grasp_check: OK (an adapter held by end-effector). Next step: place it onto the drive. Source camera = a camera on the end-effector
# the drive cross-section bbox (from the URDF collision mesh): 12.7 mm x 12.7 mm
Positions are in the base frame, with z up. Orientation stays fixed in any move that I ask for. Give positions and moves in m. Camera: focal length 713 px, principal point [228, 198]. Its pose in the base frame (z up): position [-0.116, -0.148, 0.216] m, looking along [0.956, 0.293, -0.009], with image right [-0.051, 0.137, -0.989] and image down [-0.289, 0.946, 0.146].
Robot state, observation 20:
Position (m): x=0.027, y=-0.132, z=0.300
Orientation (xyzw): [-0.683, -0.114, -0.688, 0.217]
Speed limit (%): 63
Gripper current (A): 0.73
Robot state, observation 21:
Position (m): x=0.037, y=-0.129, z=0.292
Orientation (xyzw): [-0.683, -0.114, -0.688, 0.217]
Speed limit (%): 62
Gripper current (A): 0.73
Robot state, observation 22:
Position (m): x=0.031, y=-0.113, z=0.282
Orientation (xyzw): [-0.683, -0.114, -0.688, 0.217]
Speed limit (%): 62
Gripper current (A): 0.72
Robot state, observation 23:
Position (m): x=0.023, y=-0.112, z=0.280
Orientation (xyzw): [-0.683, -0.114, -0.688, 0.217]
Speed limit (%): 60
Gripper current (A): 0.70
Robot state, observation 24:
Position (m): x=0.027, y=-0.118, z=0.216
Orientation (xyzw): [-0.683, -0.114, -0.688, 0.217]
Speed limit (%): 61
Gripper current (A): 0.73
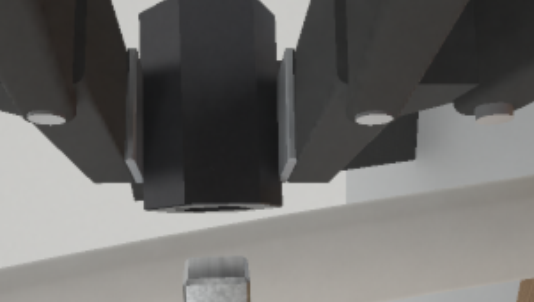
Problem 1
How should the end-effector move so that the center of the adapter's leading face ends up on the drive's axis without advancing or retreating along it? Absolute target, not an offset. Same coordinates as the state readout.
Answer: x=0.023, y=-0.118, z=0.216
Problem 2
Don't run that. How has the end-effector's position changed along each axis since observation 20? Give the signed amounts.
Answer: x=0.000, y=0.014, z=-0.084
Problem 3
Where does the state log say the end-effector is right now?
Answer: x=0.027, y=-0.118, z=0.216
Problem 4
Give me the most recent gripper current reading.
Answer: 0.73 A
